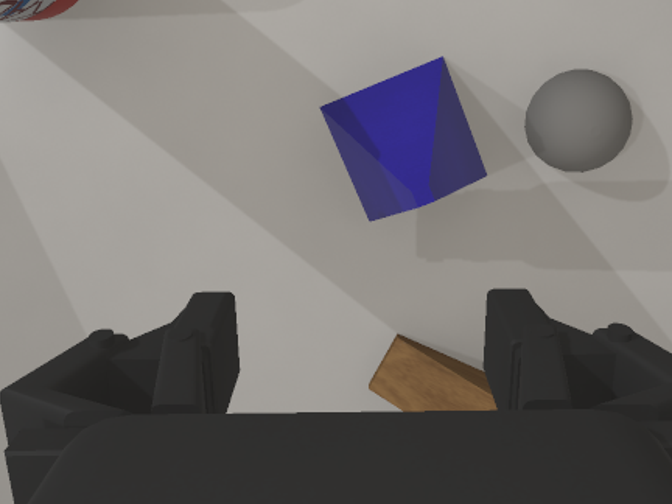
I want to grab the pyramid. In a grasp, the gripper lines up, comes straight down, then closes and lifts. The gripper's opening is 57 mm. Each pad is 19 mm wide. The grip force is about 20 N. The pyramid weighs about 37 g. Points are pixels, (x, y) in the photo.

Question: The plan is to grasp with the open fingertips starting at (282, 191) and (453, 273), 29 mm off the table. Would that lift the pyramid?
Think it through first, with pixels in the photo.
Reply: Way in: clear.
The fingers overlap it by 3 mm from their tips.
They meet a corner or a slope.
That's too steep for friction to hold.
Answer: No.
